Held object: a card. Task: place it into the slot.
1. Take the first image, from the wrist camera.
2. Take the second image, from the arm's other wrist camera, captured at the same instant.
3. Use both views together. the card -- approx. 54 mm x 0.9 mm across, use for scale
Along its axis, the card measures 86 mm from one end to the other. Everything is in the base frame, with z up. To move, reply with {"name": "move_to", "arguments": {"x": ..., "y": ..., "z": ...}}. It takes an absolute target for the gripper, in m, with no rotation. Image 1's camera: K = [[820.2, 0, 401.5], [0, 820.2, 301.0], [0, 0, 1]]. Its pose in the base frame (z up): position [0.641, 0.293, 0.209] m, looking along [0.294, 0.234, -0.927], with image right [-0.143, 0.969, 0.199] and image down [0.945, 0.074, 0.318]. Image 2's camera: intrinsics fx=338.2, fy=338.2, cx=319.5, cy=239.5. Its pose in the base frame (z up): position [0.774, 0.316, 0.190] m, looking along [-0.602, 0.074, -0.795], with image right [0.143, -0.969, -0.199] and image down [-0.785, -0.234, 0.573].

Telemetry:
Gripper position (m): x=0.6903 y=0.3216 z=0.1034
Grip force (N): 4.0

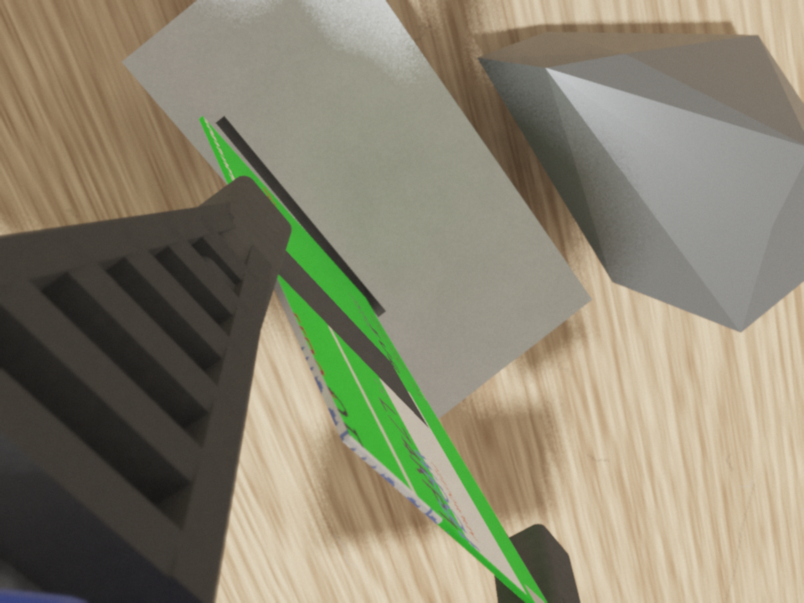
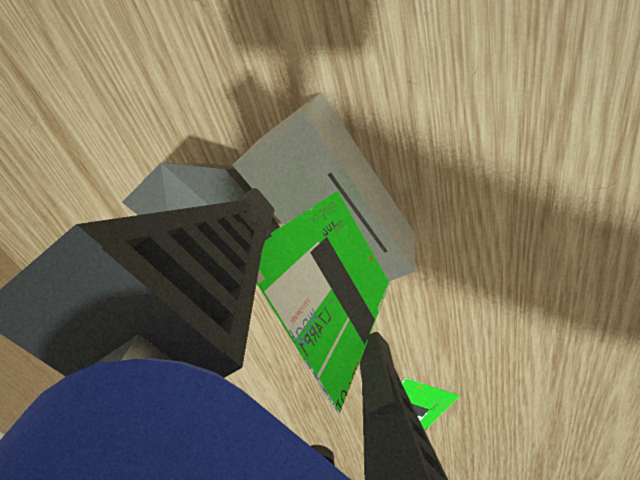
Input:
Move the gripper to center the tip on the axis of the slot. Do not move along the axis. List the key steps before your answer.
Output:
Now at x=0.6903 y=0.3216 z=0.1034
Move by x=0.0039 y=0.0047 z=0.0000
x: 0.6903 + 0.0039 = 0.6942
y: 0.3216 + 0.0047 = 0.3263
z: 0.1034 + 0.0000 = 0.1034
Final answer: {"name": "move_to", "arguments": {"x": 0.6942, "y": 0.3263, "z": 0.1034}}

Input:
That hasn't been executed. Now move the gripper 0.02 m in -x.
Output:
{"name": "move_to", "arguments": {"x": 0.6703, "y": 0.3216, "z": 0.1034}}

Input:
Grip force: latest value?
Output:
4.0 N
